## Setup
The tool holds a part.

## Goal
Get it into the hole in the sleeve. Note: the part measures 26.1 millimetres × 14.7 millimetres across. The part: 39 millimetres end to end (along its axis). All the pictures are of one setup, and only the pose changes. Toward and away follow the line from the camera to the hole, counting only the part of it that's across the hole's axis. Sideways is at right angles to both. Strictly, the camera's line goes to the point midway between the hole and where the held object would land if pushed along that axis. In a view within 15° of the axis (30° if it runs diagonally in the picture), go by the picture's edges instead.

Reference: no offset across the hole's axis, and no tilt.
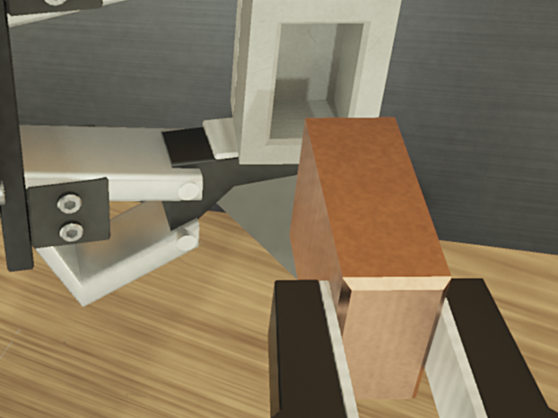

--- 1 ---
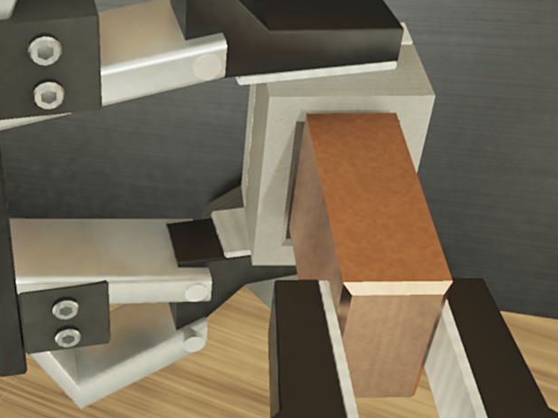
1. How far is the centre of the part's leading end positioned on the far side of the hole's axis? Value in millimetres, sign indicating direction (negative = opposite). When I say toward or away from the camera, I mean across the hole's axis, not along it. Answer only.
-4.6
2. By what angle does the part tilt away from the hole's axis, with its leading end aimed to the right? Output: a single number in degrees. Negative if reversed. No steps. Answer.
1
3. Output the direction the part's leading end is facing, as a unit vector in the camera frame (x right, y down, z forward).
[-0.01, -0.69, 0.72]
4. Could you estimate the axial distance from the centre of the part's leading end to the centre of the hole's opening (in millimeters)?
0.7

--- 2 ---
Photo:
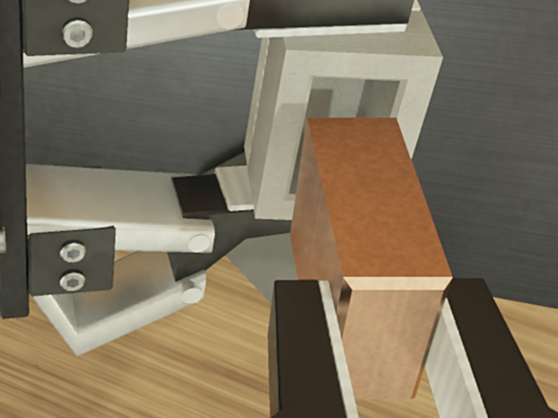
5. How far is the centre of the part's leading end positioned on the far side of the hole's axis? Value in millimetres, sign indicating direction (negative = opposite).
-2.6
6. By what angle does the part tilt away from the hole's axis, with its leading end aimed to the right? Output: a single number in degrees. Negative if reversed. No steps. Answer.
0
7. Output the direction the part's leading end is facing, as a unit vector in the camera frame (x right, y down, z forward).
[0.00, -0.65, 0.76]
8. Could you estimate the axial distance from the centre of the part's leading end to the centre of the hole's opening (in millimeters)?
11.3

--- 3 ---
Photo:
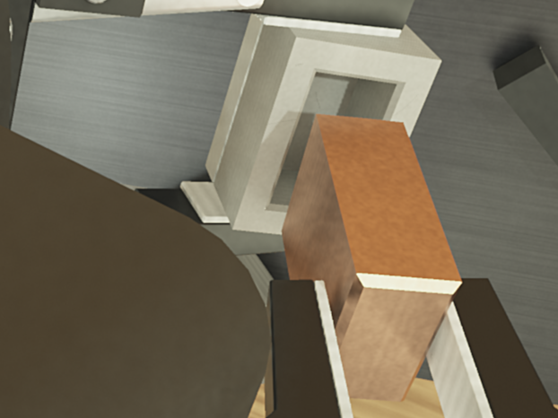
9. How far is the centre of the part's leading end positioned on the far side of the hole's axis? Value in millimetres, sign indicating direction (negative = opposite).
0.9
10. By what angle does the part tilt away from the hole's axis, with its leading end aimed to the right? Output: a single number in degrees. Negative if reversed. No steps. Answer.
11
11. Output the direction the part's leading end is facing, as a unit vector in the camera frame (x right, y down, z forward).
[-0.01, -0.66, 0.75]
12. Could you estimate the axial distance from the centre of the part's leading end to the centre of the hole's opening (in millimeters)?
6.1

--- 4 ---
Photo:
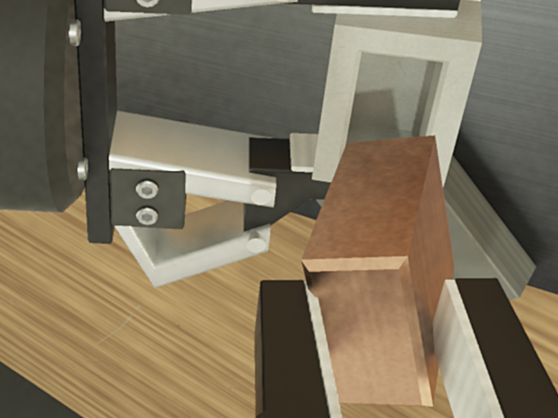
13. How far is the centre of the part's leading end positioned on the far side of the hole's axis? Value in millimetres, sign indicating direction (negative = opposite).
-3.5
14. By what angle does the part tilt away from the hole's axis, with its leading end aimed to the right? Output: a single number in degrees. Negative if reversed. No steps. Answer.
5
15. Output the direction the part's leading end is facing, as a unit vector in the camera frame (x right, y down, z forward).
[0.35, -0.50, 0.79]
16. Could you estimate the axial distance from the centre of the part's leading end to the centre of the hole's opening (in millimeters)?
30.8
